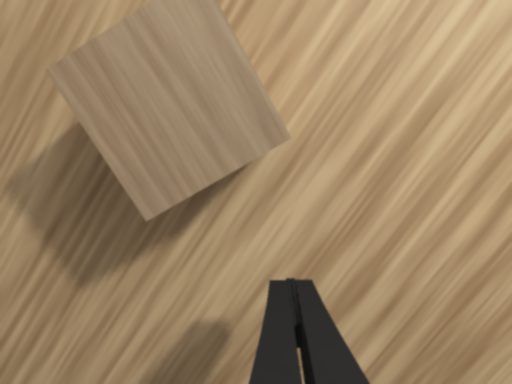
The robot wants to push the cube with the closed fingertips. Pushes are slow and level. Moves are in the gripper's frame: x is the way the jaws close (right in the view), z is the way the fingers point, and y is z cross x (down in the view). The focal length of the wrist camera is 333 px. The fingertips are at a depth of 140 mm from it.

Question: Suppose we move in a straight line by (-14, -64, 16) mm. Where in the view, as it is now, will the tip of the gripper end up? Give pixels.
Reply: (256, 128)

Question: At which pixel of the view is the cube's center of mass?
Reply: (188, 108)

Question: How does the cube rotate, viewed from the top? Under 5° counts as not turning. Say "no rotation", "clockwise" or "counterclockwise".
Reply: counterclockwise
